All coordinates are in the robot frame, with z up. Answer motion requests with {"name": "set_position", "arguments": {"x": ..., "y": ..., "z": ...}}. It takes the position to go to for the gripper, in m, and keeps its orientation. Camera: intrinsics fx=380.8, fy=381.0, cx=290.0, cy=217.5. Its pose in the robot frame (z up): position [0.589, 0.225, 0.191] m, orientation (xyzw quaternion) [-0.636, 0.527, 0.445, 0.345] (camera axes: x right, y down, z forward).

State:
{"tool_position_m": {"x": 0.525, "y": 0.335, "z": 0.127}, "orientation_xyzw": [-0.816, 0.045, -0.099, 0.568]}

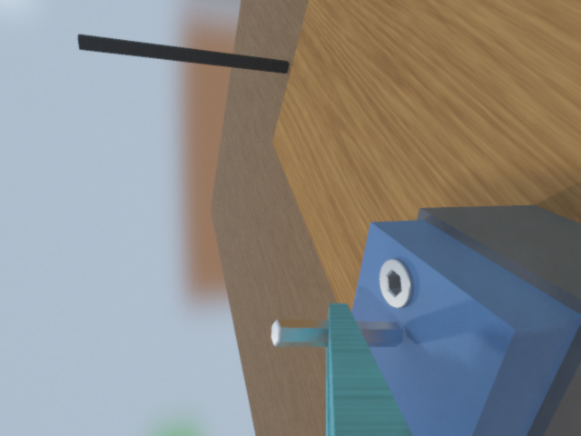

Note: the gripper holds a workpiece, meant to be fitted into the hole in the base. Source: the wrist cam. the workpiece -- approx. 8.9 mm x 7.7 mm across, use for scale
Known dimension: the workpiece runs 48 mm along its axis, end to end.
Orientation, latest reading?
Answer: [-0.816, 0.045, -0.099, 0.568]

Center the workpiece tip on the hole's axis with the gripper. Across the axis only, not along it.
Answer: {"name": "set_position", "arguments": {"x": 0.542, "y": 0.341, "z": 0.127}}
